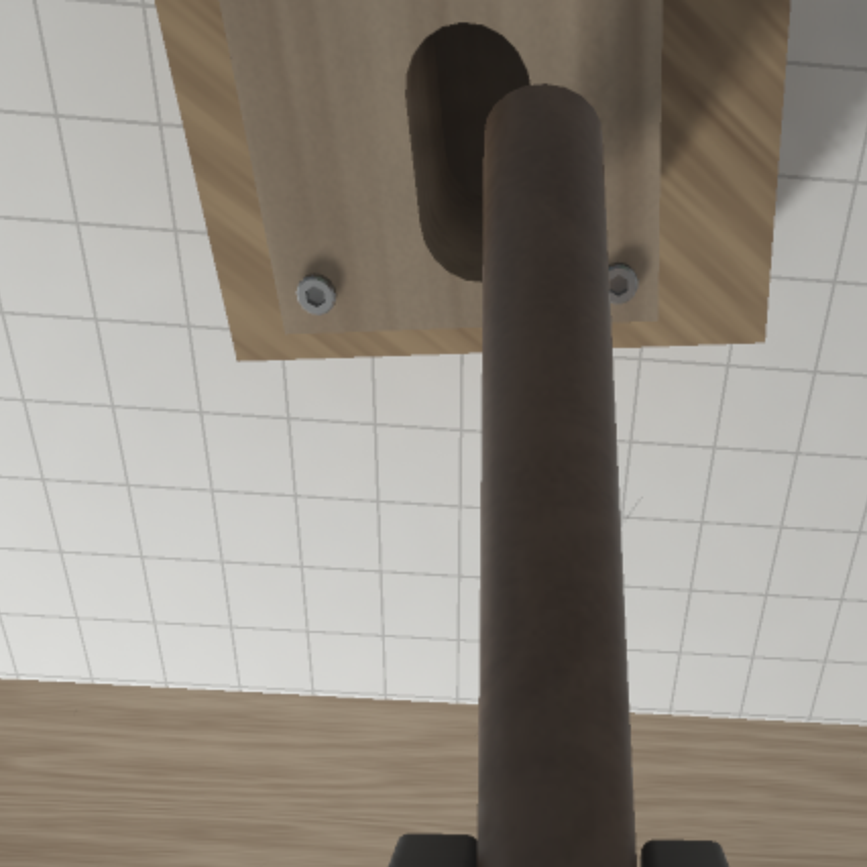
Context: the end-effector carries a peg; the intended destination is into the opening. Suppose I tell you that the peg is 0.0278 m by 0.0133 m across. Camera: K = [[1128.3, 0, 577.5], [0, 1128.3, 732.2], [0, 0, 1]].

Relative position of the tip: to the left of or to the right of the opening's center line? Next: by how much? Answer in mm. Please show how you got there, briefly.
Tip at [541, 185], opening at [474, 161]
Gap along the axis ≈ 12.9 mm
Pushed straight in, it lands at [543, 158]
Its miss has a component of 69.3 px right
Scale that way ≈ 7.86 px/mm
Offset = 69.3 / 7.86 = 8.8 mm
So: Right, 8.8 mm
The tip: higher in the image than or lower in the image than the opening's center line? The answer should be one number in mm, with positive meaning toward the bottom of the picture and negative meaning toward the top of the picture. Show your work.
Tip at [541, 185], opening at [474, 161]
Gap along the axis ≈ 12.9 mm
Pushed straight in, it lands at [543, 158]
Its miss has a component of 2.5 px toward the top of the picture
Scale that way ≈ 8.6 px/mm
Offset = 2.5 / 8.6 = 0.3 mm
So: -0.3
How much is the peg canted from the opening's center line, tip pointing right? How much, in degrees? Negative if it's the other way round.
-1
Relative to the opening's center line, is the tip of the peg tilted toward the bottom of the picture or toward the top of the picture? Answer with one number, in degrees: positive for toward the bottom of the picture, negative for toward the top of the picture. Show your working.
Tip at [541, 185]
50 mm back along its center line: [548, 547]
If it were straight, that would be at [533, 341]
The difference has a component of 231.2 px toward the bottom of the picture
At about 10.0 px/mm, that's 231.2 / 10.0 = 23.1 mm
Its back end leans asin(23.1 / 50) = 28° that way, so its tip points toward the top of the picture
So: -28
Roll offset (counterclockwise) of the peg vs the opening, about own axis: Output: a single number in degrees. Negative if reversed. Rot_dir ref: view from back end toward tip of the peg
-4
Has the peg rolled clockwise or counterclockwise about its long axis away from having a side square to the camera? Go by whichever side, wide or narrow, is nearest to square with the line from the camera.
Clockwise
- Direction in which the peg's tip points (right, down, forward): [-0.03, -0.92, 0.39]
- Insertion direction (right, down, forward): [-0.01, -0.64, 0.77]
